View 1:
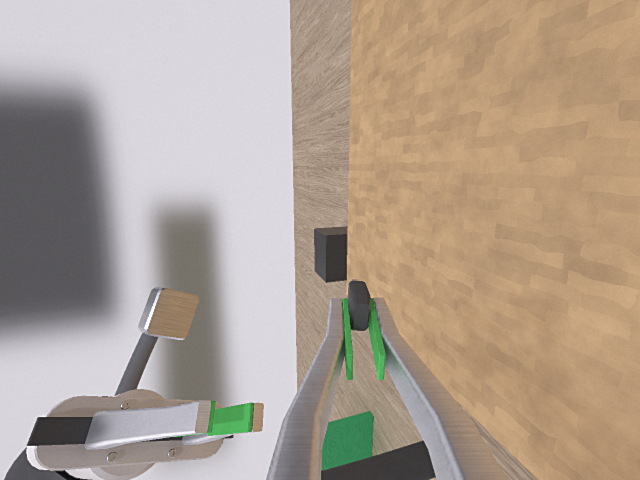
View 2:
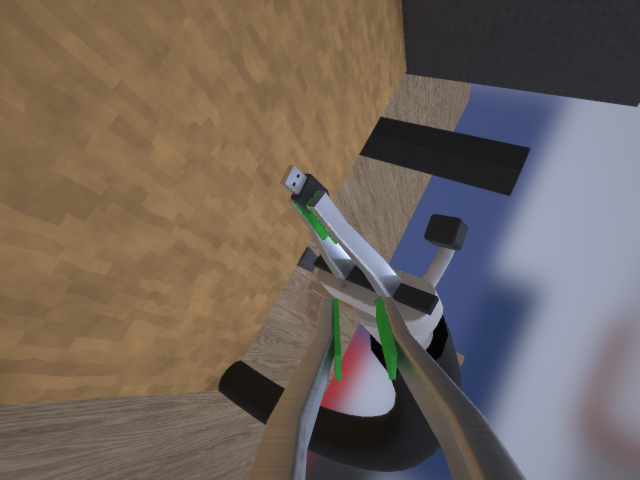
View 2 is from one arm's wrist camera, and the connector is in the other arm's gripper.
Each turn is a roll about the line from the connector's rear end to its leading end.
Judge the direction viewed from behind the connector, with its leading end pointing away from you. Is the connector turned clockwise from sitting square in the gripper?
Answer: yes
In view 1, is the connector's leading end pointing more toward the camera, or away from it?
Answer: away
